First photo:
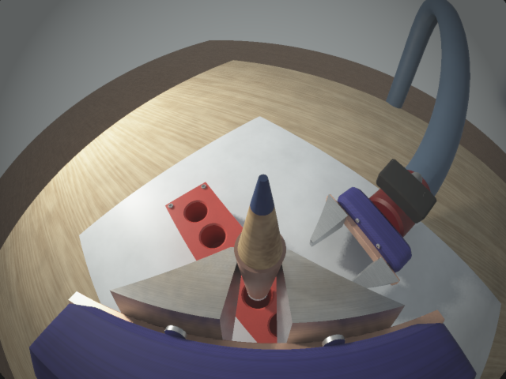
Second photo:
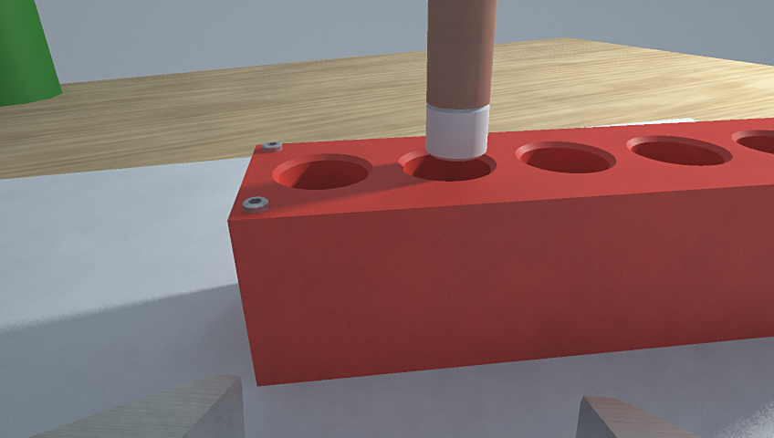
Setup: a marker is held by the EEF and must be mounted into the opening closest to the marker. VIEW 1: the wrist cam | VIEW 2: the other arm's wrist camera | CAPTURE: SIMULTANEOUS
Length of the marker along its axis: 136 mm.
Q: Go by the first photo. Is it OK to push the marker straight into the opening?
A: Yes. It's lined up and straight, so slide it straight in.

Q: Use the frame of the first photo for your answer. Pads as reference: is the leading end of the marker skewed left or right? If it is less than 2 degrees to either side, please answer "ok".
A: ok
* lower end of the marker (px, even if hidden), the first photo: (257, 291)
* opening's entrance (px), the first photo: (257, 294)
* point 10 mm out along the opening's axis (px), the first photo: (258, 293)
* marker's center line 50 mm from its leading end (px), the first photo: (258, 279)
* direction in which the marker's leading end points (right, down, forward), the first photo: [0.02, 0.62, 0.79]
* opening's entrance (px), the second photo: (446, 162)
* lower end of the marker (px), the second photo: (455, 152)
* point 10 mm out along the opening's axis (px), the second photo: (447, 127)
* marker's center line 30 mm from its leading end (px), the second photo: (460, 33)
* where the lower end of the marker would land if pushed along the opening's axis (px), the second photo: (455, 164)
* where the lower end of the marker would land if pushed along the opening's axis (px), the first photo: (257, 291)

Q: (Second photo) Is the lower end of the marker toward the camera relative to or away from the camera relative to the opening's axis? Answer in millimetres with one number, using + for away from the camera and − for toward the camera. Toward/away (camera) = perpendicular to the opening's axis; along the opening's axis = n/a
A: -1.0
